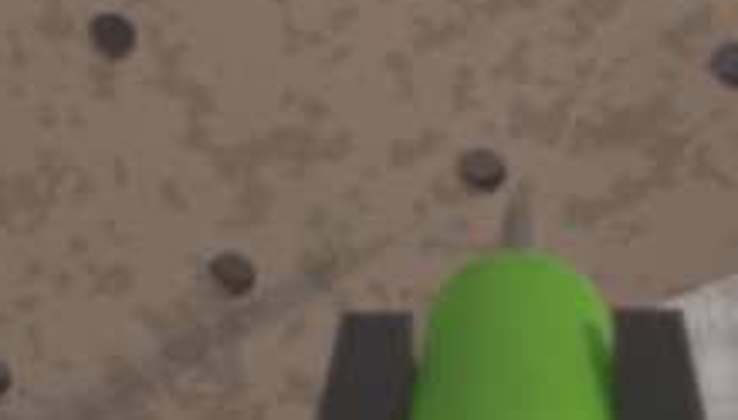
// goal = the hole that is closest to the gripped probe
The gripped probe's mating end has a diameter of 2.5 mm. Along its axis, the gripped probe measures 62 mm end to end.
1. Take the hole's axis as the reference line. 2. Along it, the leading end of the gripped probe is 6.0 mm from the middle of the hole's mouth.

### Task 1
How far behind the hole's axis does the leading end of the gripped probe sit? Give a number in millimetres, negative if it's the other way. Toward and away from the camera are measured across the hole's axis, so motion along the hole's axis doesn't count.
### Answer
-0.5

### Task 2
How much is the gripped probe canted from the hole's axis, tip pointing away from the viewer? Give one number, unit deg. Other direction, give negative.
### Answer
0

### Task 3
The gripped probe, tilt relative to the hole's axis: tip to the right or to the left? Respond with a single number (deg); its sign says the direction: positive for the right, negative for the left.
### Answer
1

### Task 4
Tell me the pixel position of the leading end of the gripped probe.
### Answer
[520, 199]

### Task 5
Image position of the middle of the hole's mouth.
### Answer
[480, 171]

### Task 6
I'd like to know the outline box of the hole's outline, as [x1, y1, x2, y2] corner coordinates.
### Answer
[455, 147, 506, 195]

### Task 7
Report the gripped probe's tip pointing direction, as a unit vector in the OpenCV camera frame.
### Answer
[0.00, -0.21, 0.98]

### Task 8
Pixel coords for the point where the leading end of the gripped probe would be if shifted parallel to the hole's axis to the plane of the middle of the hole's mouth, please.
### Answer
[521, 166]
